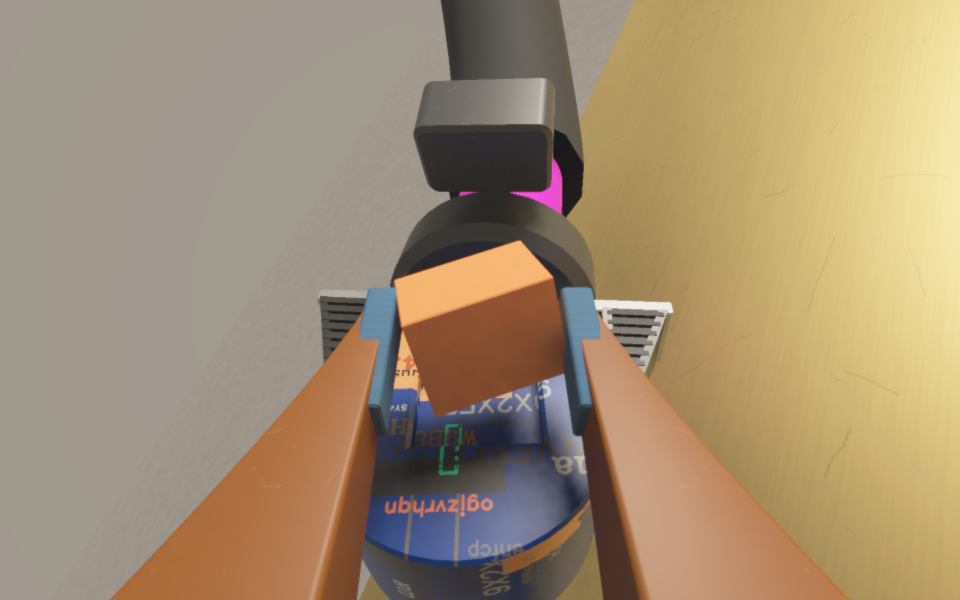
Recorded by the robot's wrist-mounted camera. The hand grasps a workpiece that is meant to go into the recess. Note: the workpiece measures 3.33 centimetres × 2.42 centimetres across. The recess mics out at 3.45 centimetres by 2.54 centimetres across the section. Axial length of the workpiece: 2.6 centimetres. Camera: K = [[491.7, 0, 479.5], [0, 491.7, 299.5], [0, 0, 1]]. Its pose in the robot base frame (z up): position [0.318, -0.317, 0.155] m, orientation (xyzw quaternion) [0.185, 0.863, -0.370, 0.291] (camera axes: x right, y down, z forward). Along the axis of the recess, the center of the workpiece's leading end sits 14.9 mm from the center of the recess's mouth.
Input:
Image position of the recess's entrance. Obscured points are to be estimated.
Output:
(476, 401)
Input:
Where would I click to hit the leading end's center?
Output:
(491, 366)
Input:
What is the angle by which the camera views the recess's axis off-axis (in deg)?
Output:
36.7
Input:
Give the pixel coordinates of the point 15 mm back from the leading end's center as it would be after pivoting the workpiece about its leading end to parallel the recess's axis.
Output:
(488, 324)
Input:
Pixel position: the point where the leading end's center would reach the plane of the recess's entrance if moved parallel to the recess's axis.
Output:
(494, 402)
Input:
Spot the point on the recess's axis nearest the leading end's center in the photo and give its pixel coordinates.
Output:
(472, 366)
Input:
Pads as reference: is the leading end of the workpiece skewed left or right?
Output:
Right
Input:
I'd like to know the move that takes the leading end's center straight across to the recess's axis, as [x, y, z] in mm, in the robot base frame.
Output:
[3.9, -1.0, 2.8]
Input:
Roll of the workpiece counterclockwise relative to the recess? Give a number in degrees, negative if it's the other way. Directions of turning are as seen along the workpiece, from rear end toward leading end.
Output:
+14.9
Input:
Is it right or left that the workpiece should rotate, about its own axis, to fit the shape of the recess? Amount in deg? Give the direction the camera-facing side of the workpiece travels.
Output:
14.9° left
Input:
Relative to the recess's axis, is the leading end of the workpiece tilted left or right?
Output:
Right
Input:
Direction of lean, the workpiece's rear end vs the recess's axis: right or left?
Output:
Left
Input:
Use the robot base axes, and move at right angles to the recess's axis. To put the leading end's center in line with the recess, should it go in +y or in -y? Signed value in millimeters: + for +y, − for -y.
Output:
-1.0
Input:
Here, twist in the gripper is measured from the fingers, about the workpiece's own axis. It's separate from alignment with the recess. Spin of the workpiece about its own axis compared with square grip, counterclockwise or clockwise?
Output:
Counterclockwise
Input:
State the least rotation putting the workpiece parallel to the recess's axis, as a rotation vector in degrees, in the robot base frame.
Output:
[-11, -9, -8]
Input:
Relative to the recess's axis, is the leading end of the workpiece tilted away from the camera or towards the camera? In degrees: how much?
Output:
13.4° towards
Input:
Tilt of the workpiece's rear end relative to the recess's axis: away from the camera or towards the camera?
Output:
Away
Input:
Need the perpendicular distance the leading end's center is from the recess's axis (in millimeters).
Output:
4.9
